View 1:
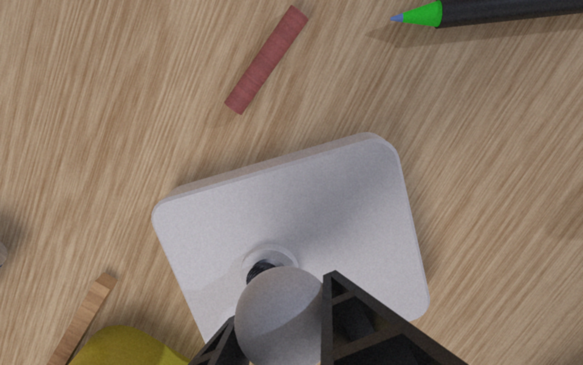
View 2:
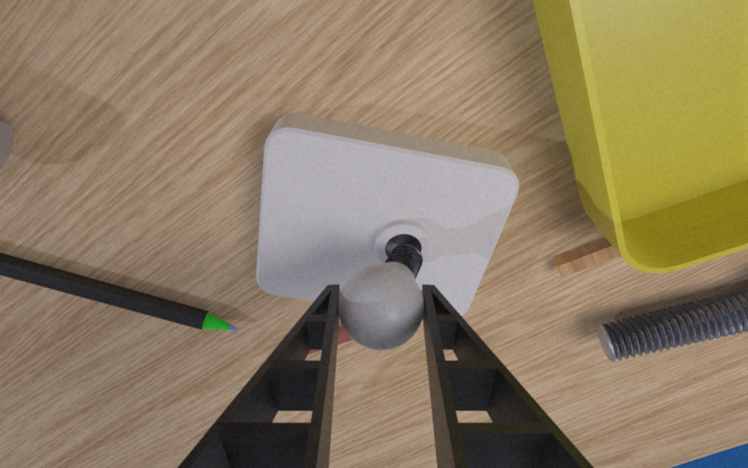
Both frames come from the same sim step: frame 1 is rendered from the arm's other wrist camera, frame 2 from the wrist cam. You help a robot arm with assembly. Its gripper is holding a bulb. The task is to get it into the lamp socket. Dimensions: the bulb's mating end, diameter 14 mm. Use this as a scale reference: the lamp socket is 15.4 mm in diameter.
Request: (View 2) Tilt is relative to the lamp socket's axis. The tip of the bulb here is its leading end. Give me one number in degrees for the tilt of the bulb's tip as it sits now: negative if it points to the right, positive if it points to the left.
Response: -21°
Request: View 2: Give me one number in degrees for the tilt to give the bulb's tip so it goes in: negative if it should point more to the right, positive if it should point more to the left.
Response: +21°
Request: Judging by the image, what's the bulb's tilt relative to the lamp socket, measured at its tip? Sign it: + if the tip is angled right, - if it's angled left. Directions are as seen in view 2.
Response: 21°
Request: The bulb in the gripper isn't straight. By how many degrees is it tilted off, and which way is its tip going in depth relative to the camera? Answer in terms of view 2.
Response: 3°, tip away from the camera
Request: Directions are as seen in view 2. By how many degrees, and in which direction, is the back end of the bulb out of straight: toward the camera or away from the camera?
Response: 3°, toward the camera
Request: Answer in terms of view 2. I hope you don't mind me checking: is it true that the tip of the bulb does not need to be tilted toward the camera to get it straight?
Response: No
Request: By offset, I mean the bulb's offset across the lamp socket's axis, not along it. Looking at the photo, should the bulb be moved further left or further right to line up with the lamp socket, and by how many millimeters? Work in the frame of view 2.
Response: Further left, 1.4 mm
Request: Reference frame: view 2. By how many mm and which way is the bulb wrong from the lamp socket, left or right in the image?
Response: 1.4 mm right
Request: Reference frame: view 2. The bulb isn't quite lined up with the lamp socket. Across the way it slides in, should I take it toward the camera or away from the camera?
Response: toward
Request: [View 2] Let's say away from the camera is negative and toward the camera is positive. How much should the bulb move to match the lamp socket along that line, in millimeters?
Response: +1.8 mm
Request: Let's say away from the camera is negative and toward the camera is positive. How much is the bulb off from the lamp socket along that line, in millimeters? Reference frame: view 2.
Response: -1.8 mm
